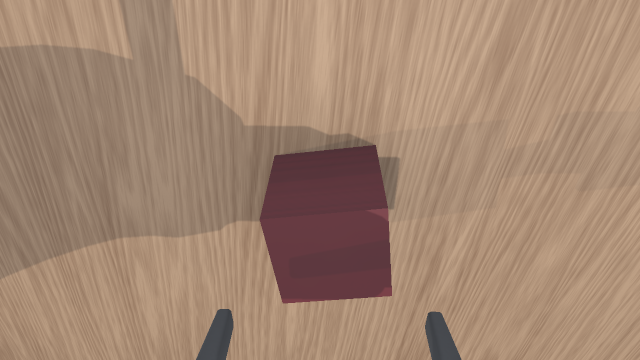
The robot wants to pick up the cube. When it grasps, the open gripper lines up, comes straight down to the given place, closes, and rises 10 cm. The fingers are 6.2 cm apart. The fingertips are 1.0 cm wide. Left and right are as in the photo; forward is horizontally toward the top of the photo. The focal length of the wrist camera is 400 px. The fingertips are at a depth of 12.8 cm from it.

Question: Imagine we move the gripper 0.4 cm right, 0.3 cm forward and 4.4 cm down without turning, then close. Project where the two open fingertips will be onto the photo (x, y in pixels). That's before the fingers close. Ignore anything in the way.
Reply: [263, 221] and [416, 222]

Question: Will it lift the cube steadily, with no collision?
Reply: Yes

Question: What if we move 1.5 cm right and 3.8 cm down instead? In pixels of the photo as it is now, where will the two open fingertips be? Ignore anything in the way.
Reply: [289, 237] and [445, 239]

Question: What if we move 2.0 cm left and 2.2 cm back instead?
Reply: [184, 356] and [360, 359]

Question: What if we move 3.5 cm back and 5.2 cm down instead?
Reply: [263, 272] and [393, 273]

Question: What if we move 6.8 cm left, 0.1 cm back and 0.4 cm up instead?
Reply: [18, 327] and [211, 330]
